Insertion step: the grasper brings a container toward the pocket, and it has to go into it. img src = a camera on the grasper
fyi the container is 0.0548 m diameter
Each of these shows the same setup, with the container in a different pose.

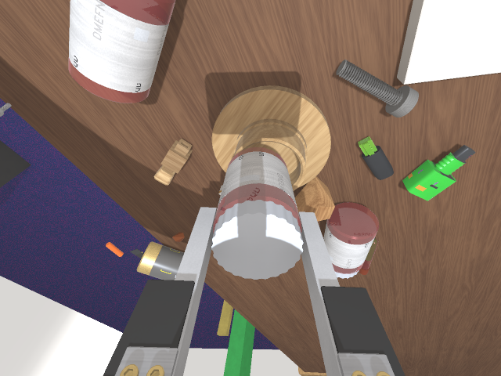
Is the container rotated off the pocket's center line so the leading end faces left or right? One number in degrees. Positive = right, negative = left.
-5
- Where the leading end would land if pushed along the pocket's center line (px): (258, 169)
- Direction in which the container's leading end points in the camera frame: [0.00, -0.52, 0.86]

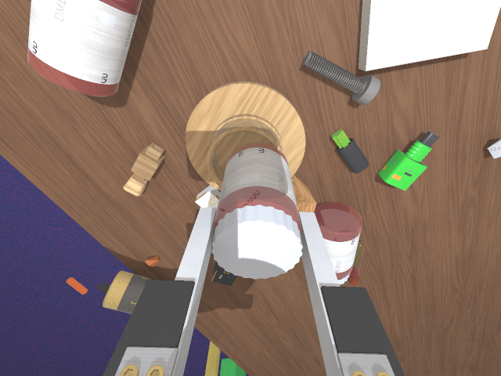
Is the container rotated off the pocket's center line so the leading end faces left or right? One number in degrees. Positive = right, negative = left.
0
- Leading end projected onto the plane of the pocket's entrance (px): (257, 167)
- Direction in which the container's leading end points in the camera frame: [0.00, -0.59, 0.80]
